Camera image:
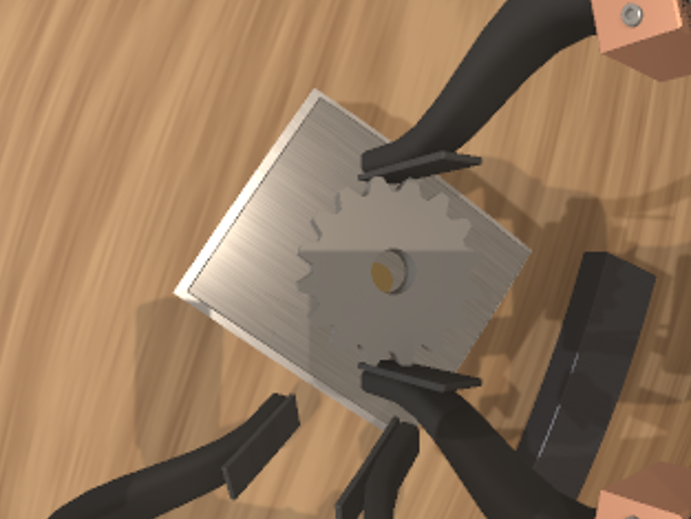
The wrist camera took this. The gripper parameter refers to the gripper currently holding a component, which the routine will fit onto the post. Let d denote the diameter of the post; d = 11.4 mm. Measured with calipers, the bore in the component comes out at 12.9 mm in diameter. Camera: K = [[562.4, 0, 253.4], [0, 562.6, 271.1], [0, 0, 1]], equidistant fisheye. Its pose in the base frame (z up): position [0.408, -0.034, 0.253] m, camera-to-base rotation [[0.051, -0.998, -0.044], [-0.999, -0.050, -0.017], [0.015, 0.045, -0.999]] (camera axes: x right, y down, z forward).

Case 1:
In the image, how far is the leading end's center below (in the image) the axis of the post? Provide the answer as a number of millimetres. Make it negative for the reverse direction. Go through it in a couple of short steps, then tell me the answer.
Leading end at (384,271), post at (374,281)
Gap along the axis ≈ 2.4 mm
Pushed straight on, it lands at (382,271)
Its miss has a component of 10.3 px up in the image
Scale that way ≈ 3.28 px/mm
Offset = 10.3 / 3.28 = 3.1 mm
Answer: -3.1

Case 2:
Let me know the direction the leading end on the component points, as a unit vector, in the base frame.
[-0.04, -0.04, -1.00]

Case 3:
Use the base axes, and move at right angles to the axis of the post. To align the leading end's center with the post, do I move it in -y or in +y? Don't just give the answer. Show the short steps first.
Move right ≈ -2.4 mm, along [0.05, -1.00, 0.00]
Move down in the image ≈ 3.1 mm, along [-1.00, -0.05, 0.00]
y: -2.4 × -1.0 + 3.1 × -0.05 = 2.2 mm
Answer: +y

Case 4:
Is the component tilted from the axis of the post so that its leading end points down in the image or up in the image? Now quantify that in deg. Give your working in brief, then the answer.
Leading end at (384,271)
10 mm back along its center line: (391,271)
If it were straight, that would be at (393,273)
The difference has a component of 1.6 px up in the image
At about 3.53 px/mm, that's 1.6 / 3.53 = 0.5 mm
Its rear end leans asin(0.5 / 10) = 3° that way, so its leading end points down in the image
Answer: 3 degrees down

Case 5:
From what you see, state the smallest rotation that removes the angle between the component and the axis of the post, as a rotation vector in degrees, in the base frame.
[2, -2, 0]

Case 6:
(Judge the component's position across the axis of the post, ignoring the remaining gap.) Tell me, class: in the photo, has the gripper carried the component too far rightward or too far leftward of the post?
It has carried it too far rightward.

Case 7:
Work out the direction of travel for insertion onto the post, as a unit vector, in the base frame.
[0.00, 0.00, -1.00]
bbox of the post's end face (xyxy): [356, 262, 392, 300]
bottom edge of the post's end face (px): (374,300)
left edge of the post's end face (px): (356,281)
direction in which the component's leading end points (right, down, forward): [0.02, 0.00, 1.00]
